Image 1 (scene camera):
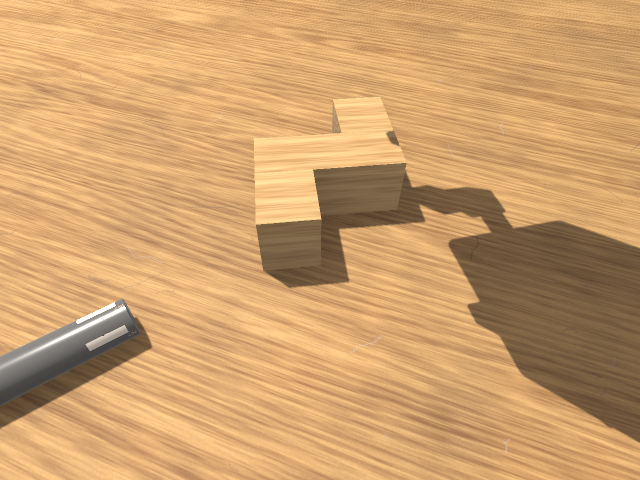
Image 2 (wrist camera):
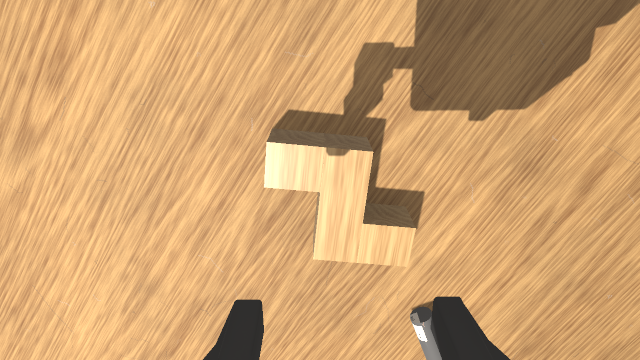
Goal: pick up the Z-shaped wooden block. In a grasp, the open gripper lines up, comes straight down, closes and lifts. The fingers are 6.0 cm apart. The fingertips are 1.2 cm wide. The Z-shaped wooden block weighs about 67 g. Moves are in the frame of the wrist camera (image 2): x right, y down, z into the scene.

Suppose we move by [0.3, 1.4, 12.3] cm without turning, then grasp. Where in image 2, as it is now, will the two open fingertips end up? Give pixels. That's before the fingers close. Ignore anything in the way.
[293, 276] and [385, 274]

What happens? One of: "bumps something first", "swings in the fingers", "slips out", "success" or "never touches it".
never touches it

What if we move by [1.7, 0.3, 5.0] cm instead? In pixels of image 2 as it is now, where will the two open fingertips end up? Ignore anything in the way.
[313, 287] and [439, 285]

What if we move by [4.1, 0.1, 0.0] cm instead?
[377, 318] and [545, 315]
